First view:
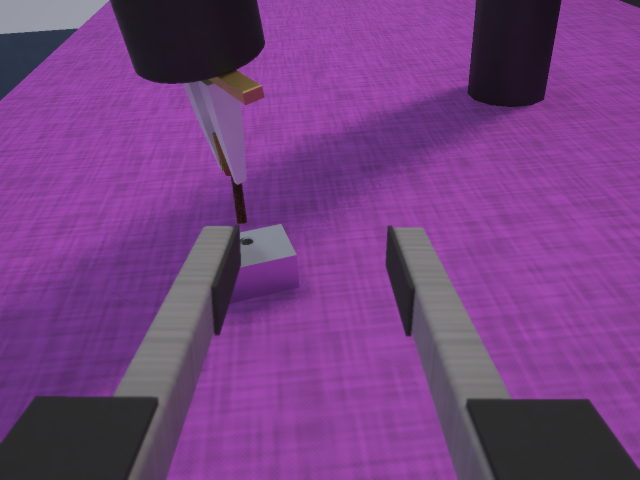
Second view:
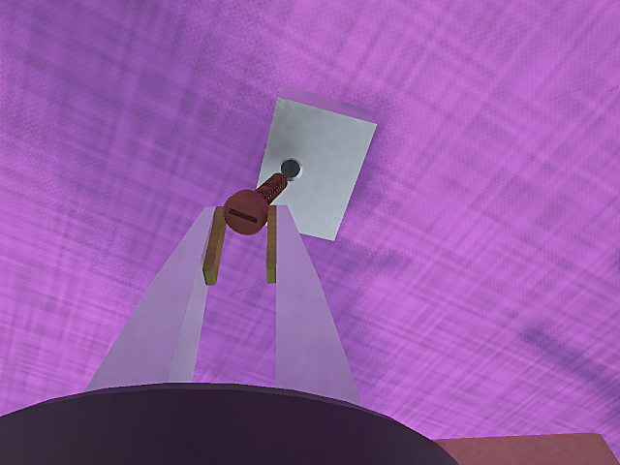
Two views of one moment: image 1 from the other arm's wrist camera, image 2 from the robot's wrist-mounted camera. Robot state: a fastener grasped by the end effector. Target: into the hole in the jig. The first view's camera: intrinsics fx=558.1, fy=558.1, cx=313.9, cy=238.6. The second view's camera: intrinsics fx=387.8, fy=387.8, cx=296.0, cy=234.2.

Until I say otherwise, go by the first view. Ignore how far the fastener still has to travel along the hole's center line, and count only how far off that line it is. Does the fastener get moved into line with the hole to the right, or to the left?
right

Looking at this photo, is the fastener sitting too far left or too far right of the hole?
It's sitting too far left.

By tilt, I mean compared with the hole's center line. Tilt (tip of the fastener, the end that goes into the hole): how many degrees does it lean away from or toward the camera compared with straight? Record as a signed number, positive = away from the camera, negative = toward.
-16°

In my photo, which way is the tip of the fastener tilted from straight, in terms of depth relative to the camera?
Toward the camera

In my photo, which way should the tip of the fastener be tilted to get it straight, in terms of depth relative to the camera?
Away from the camera

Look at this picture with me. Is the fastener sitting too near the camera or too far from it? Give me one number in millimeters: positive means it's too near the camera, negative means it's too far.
-3 mm

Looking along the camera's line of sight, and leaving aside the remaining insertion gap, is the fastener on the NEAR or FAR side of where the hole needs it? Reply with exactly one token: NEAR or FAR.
FAR

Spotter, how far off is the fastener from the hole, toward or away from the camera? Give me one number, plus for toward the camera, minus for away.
-3 mm
